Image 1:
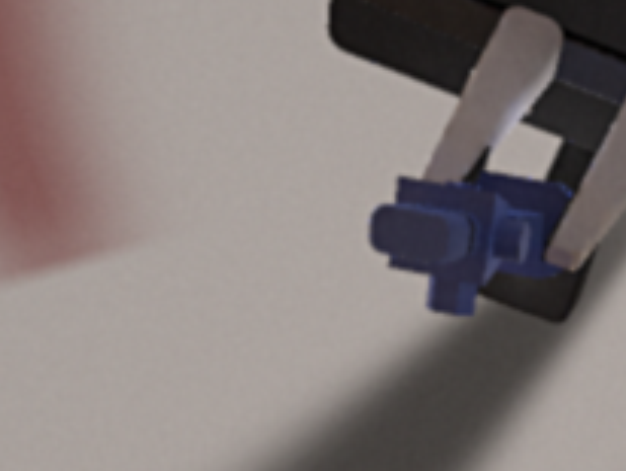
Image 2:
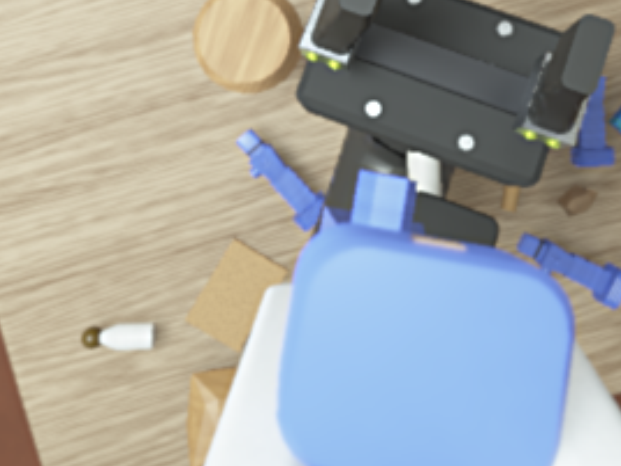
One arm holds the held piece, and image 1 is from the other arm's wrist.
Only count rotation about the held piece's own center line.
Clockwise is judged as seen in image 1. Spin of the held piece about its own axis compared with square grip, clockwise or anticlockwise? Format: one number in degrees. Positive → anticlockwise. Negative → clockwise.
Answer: 11
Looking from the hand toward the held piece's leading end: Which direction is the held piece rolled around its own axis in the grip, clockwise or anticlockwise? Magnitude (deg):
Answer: Clockwise, 11 degrees
